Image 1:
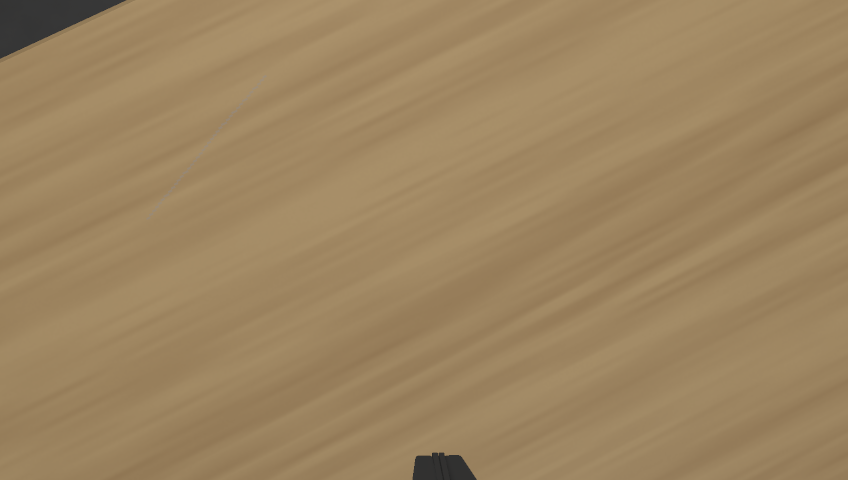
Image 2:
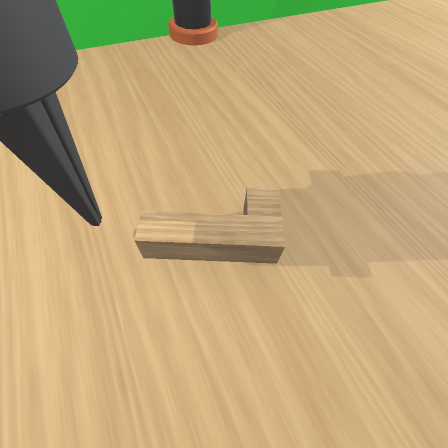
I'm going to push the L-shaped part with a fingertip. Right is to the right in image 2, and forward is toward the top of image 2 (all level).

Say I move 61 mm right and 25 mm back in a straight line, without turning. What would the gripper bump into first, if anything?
The L-shaped part
